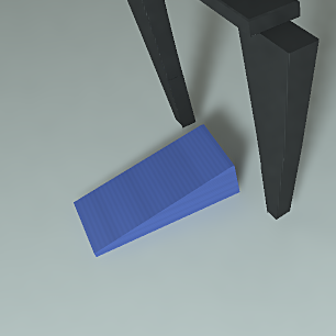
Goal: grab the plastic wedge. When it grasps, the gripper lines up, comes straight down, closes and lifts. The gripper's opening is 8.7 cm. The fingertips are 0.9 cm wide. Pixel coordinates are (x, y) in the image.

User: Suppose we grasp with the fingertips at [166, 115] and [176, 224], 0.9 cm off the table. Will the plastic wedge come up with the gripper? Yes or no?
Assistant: Yes
